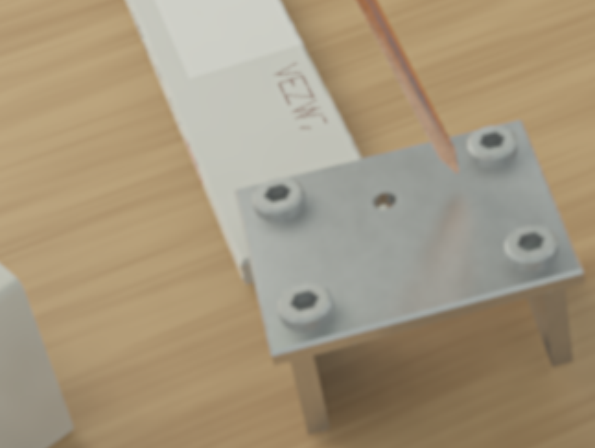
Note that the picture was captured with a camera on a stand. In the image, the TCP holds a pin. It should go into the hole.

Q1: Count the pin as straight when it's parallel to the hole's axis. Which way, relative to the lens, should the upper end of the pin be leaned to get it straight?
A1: Toward the lens
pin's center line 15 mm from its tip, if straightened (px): [444, 89]
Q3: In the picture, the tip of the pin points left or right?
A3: right
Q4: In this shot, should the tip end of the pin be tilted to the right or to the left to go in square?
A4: It should be tilted to the left.
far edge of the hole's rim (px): [383, 192]
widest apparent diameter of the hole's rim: 24 px
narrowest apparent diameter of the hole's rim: 16 px
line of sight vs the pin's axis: 52°
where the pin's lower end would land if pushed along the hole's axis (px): [459, 182]
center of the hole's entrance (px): [384, 200]
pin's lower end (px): [457, 172]
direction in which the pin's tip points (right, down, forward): [0.28, 0.74, 0.61]
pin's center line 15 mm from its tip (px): [415, 92]
